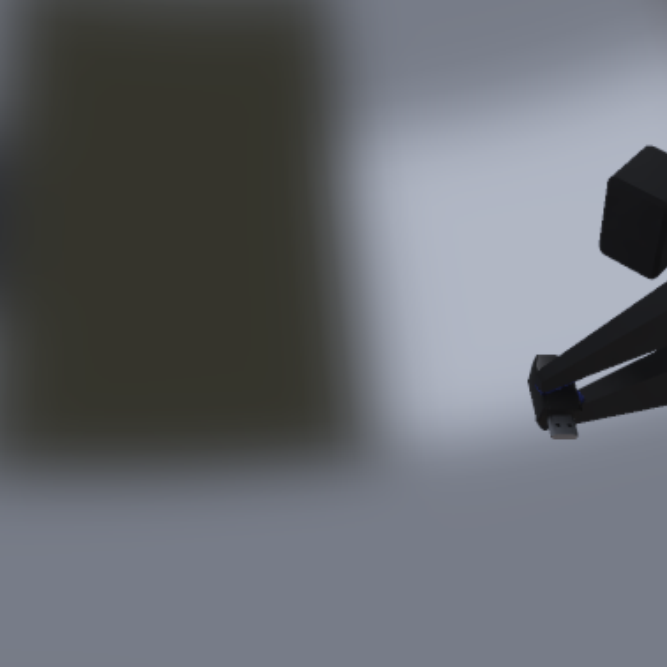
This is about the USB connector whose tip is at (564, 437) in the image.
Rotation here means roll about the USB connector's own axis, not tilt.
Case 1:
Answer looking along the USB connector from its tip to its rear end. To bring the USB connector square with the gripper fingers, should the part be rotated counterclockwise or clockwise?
Counterclockwise
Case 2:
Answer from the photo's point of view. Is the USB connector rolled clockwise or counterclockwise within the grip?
Clockwise
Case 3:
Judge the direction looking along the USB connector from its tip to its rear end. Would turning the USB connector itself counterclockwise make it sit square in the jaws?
Yes
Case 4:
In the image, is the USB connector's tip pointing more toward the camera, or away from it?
Toward
